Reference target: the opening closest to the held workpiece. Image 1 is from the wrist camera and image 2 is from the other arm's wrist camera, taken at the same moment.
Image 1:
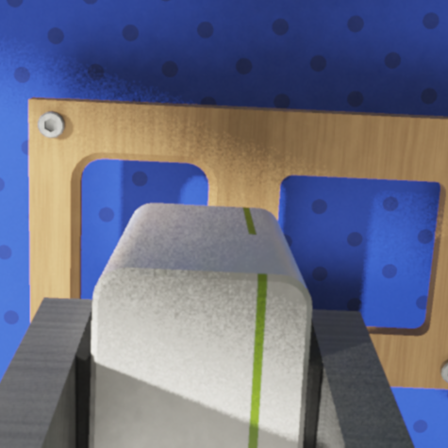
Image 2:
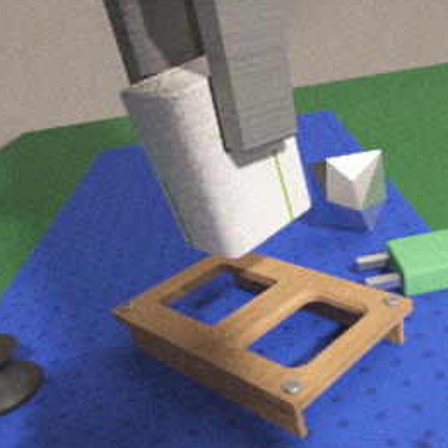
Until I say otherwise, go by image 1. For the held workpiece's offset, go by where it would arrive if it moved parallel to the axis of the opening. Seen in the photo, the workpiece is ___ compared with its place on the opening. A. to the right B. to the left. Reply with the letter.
A

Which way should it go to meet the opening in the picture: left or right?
Left

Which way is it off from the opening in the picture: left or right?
Right

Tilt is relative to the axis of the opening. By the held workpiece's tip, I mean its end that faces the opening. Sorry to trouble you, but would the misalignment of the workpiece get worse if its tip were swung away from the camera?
Yes

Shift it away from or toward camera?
Away

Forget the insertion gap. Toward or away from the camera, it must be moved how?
Away from the camera

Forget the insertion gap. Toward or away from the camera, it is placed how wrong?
Too much toward the camera
